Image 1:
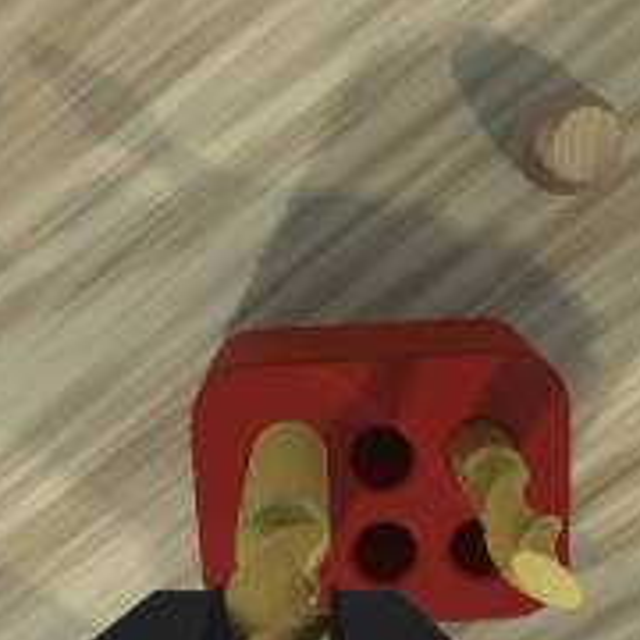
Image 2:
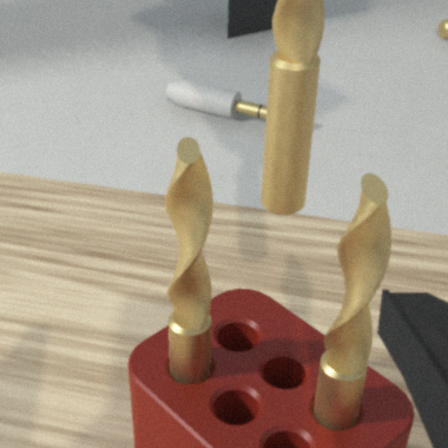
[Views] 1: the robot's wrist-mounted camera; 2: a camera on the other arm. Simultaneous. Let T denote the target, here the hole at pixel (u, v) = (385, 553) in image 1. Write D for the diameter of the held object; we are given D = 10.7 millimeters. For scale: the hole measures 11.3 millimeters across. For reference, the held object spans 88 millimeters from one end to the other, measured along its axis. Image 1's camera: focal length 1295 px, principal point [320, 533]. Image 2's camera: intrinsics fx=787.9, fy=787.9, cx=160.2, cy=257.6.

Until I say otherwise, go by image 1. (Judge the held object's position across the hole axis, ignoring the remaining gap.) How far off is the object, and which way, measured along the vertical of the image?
28 mm toward the top
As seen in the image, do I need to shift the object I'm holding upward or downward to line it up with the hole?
downward
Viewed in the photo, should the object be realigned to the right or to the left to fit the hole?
Right
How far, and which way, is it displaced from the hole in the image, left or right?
16 mm left
